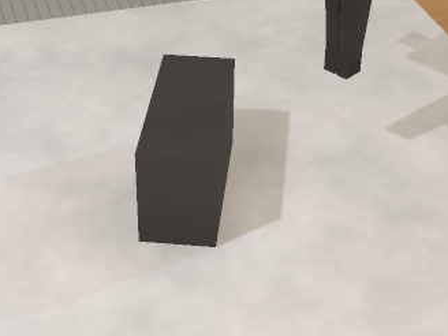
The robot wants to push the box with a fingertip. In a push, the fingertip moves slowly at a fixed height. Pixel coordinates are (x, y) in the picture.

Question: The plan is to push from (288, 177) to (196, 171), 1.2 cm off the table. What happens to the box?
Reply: It slides along with almost no turn.
